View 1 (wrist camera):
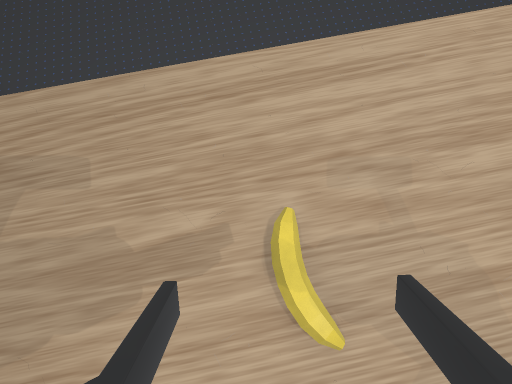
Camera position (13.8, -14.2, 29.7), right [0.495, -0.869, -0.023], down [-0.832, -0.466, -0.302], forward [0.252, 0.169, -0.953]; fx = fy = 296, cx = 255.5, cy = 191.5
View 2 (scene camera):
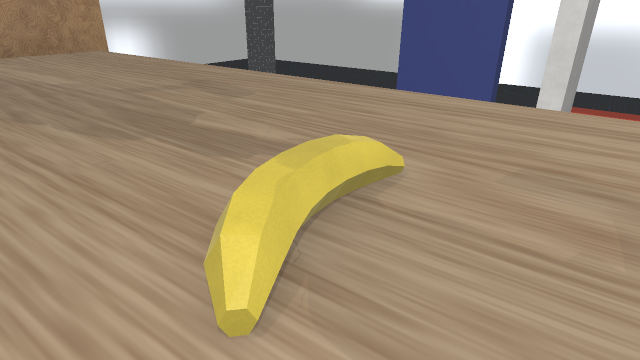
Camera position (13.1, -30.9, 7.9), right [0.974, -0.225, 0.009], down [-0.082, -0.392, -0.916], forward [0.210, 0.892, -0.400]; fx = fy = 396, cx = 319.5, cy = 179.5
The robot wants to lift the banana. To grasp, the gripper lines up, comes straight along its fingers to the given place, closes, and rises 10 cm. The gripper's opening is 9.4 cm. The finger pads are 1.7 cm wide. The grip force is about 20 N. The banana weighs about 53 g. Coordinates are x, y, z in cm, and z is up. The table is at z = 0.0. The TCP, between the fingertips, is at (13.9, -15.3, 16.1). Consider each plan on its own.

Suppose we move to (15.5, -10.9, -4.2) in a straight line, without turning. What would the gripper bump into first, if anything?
The banana

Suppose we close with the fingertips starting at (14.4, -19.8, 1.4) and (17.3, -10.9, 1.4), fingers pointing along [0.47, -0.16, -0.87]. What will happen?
A finger hits the banana on the way in.

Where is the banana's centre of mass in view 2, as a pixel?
(307, 189)

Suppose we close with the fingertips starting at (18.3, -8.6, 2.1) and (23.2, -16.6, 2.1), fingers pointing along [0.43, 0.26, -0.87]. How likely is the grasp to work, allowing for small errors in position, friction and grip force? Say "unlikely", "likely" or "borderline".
unlikely

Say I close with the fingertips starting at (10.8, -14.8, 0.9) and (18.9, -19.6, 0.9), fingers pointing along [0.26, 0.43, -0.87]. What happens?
It's held firmly, and lifts cleanly.

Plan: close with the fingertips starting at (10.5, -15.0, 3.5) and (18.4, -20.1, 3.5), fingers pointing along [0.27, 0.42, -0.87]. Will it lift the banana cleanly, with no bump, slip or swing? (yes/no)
no

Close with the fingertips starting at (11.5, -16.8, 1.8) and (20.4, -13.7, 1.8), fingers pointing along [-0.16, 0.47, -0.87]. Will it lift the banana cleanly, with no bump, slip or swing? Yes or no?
No

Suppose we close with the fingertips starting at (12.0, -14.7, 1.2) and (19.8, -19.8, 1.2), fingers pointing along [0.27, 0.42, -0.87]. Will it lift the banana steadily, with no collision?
Yes

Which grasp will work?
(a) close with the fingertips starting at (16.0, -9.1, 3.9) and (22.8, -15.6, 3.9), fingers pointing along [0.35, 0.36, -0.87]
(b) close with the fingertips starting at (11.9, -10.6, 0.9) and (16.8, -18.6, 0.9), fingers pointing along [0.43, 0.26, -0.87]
(b)

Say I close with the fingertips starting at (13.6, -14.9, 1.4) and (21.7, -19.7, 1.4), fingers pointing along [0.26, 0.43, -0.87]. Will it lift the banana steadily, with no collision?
Yes

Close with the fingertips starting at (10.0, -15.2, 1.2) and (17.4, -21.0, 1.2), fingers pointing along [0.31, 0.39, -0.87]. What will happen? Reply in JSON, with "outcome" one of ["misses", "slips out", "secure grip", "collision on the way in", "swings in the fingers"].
{"outcome": "secure grip"}
